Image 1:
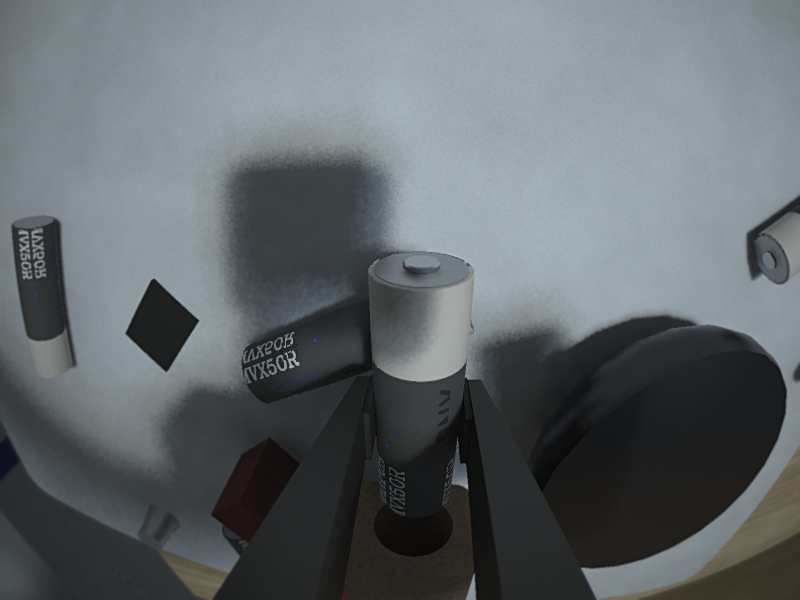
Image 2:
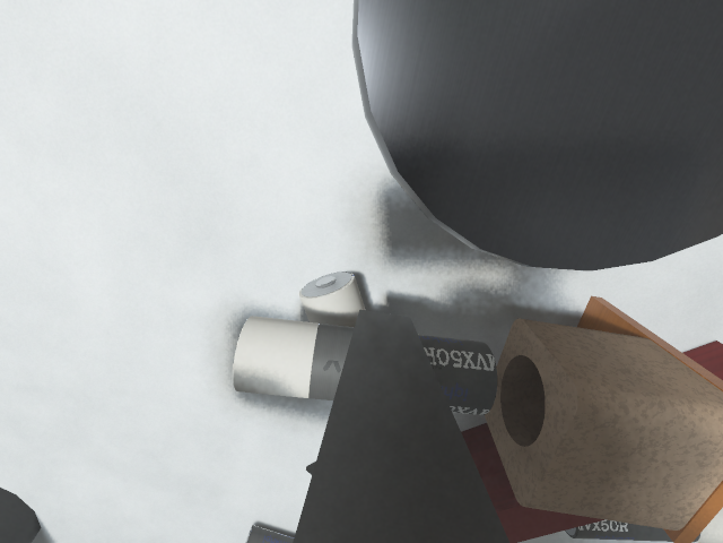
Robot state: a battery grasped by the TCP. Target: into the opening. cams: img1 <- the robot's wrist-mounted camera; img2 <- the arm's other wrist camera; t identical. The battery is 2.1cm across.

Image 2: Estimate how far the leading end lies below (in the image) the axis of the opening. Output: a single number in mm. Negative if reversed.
-4
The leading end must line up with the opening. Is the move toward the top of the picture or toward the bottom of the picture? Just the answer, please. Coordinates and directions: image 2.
down
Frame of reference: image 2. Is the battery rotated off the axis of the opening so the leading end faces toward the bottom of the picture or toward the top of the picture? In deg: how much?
3° up
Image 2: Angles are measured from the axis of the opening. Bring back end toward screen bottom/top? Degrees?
Toward screen top, 3°
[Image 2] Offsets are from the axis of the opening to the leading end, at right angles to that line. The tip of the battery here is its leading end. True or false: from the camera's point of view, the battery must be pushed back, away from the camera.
False
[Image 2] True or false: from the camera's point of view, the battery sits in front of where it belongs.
False
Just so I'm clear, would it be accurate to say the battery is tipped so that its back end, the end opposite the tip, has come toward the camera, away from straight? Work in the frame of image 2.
Yes
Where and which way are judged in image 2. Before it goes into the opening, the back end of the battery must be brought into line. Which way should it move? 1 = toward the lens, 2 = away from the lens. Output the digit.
2
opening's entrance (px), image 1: (413, 524)
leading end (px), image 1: (414, 489)
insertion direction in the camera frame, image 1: [0.00, 0.93, 0.37]
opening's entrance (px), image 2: (520, 398)
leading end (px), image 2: (480, 377)
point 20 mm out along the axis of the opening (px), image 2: (449, 387)
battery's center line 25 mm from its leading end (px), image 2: (399, 368)
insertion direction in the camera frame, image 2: [0.99, 0.15, 0.00]
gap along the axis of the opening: 9 mm
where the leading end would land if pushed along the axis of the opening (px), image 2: (510, 381)
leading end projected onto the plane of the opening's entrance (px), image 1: (414, 507)
